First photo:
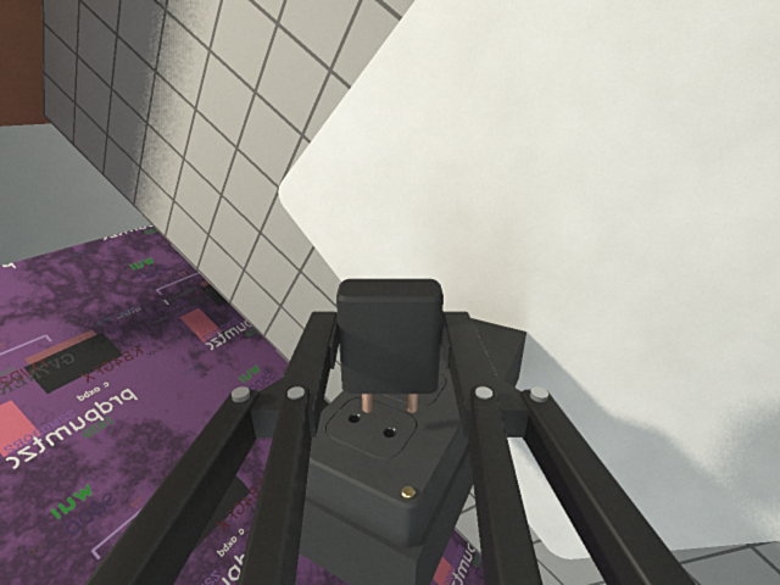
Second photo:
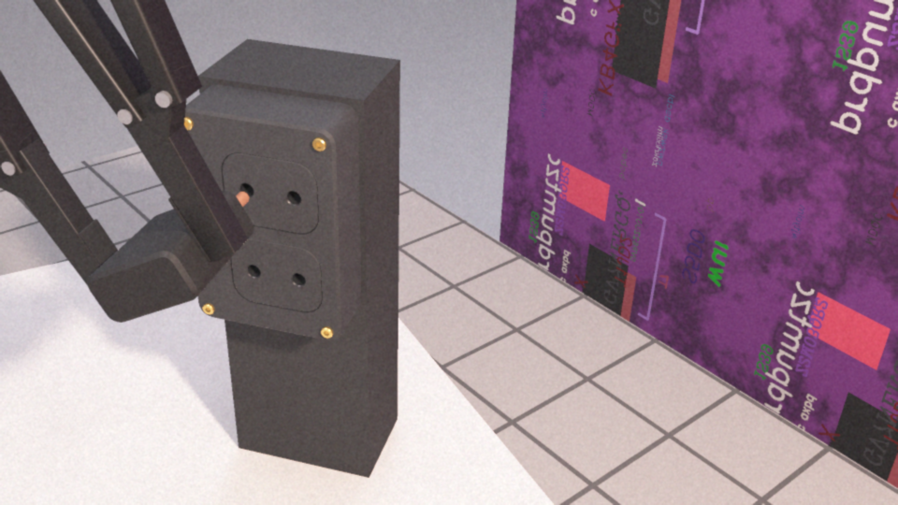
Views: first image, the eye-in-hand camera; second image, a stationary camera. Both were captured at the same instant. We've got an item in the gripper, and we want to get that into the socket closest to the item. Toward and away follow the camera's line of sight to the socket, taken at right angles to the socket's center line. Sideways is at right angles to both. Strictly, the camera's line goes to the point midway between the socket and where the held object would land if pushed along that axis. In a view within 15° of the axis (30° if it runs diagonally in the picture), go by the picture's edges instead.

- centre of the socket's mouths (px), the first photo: (371, 425)
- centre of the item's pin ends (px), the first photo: (390, 409)
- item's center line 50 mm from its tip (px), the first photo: (390, 306)
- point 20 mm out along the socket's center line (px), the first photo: (370, 390)
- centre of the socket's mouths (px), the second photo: (269, 194)
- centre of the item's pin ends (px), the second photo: (223, 203)
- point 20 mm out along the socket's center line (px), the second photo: (246, 220)
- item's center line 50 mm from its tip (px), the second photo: (152, 276)
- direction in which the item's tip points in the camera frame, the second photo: [0.26, -0.51, 0.82]
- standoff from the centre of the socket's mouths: 15.5 mm
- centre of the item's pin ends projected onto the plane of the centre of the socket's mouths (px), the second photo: (242, 184)
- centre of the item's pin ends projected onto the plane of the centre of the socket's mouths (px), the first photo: (390, 436)

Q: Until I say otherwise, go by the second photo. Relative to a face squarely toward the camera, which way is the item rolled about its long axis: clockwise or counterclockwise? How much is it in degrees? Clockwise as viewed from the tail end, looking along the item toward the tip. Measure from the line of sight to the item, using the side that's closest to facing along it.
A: clockwise, 20°

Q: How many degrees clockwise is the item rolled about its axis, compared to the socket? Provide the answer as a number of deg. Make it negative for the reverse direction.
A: -29

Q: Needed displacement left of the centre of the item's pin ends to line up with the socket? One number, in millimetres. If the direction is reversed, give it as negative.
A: -9.7

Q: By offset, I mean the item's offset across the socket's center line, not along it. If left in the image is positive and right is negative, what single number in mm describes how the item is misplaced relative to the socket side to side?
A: +9.7 mm
